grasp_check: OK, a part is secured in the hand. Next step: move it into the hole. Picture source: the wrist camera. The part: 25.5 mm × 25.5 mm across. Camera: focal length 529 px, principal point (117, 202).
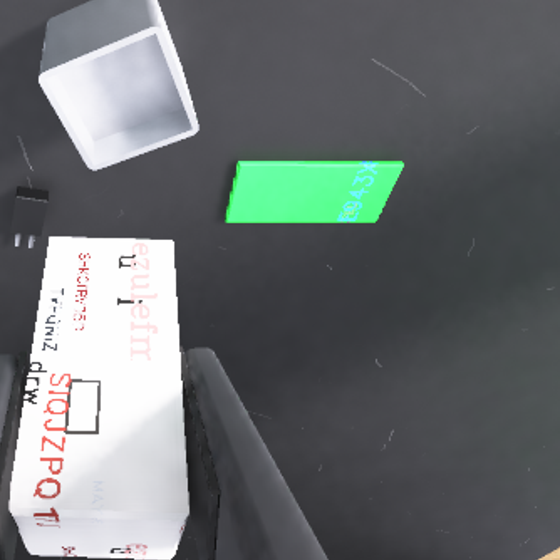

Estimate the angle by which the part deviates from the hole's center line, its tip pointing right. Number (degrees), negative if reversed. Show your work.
Tip at (111, 273)
50 mm back along its center line: (100, 527)
If it were straight, that would be at (122, 519)
The difference has a component of 23.8 px left
At about 6.43 px/mm, that's 23.8 / 6.43 = 3.7 mm
Its tail end leans asin(3.7 / 50) = 4° that way, so its tip points right
Final answer: +4
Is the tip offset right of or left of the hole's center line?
left
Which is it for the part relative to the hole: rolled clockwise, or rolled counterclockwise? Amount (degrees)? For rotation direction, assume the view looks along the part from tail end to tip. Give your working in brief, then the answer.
Across its tip, its midline runs from (58, 271) to (164, 274)
Matched to the hole, that would run from (64, 284) to (161, 261)
So it's rolled about 23° clockwise
Final answer: 23° clockwise
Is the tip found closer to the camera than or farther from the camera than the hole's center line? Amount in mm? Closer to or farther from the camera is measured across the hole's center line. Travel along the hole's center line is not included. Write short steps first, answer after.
Tip at (111, 273), hole at (122, 105)
Gap along the axis ≈ 33.9 mm
Pushed straight in, it lands at (107, 179)
Its miss has a component of 73.0 px farther from the camera
Scale that way ≈ 3.2 px/mm
Offset = 73.0 / 3.2 = 22.8 mm
Final answer: 22.8 mm farther
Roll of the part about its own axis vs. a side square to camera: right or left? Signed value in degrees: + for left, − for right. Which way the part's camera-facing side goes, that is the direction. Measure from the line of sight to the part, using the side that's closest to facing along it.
+2
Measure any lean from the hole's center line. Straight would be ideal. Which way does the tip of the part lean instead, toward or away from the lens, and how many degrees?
Toward the lens, 4°
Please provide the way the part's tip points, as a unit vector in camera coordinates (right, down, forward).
[0.03, -0.71, 0.70]
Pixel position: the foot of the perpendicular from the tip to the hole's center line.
(130, 193)
